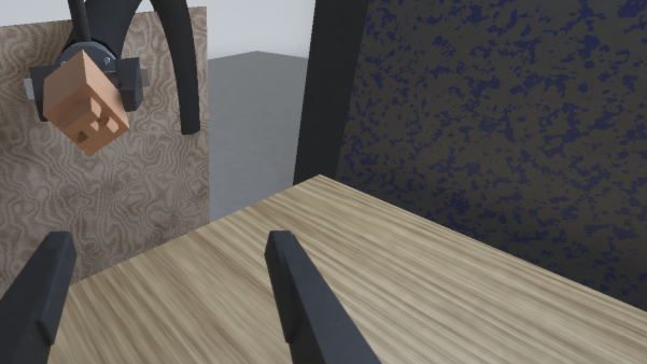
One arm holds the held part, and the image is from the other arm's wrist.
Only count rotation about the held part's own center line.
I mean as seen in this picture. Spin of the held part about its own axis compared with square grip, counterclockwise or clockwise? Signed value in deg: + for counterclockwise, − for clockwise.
31
